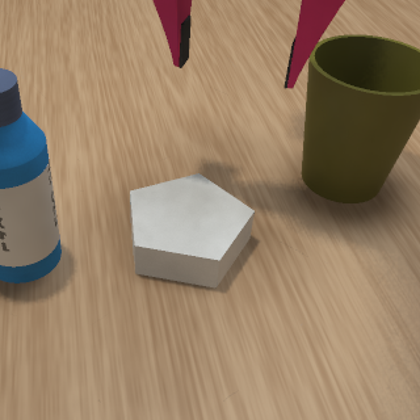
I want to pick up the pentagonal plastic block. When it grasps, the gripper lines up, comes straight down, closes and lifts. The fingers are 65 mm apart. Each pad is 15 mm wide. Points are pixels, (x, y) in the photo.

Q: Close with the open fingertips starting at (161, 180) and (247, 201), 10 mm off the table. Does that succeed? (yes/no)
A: no
